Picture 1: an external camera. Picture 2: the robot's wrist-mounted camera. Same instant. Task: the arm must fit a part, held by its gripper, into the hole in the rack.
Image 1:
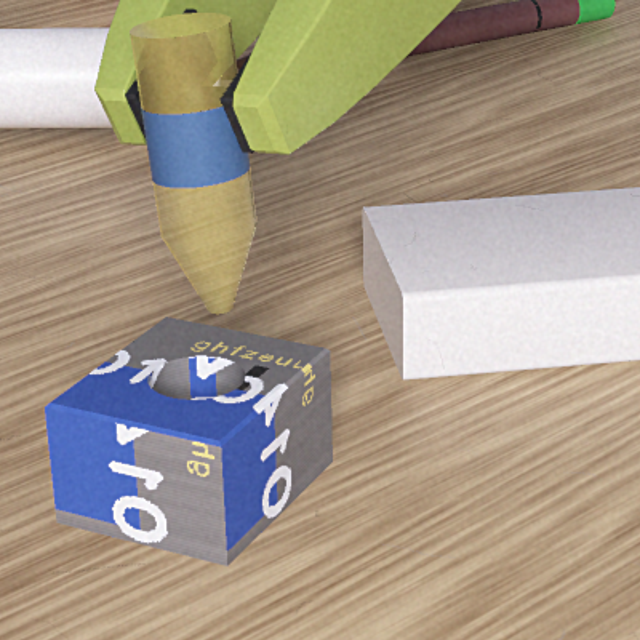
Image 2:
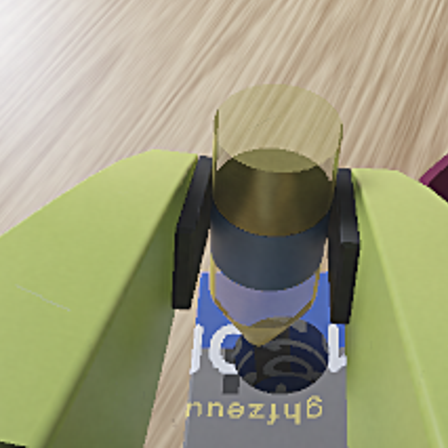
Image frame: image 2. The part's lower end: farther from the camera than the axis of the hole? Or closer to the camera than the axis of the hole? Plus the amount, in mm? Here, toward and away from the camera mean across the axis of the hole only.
Closer, 3.4 mm

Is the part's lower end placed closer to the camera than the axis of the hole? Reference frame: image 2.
Yes
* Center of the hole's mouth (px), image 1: [196, 377]
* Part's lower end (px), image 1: [220, 309]
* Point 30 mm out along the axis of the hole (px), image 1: [186, 213]
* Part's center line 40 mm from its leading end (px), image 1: [187, 76]
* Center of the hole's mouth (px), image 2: [281, 354]
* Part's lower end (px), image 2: [258, 335]
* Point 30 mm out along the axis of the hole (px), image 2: [275, 250]
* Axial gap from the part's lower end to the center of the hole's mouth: 11.8 mm
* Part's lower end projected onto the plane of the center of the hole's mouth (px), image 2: [261, 371]
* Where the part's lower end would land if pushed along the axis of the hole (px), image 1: [223, 372]
